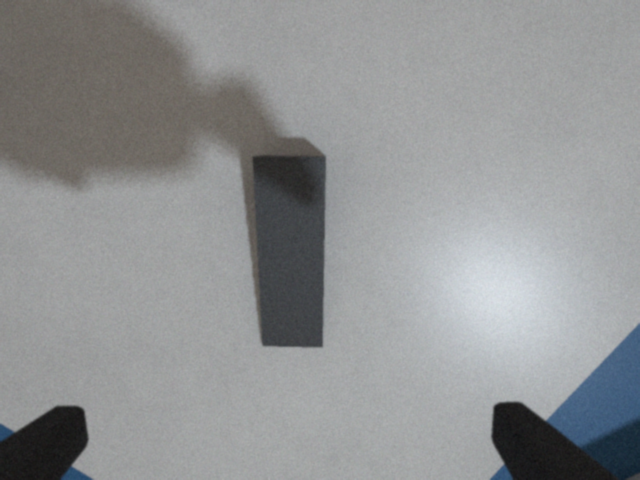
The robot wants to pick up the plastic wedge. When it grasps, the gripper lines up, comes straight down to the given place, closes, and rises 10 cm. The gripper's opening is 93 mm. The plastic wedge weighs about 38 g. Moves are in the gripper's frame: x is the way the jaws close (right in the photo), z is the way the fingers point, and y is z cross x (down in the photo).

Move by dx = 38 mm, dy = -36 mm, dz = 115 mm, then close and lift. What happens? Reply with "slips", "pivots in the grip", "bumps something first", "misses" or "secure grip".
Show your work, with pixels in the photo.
Open fingertips: (287, 202) and (488, 198)
Their height above the table: 12 mm
Way in: a finger hits the plastic wedge at (283, 194).
Answer: bumps something first
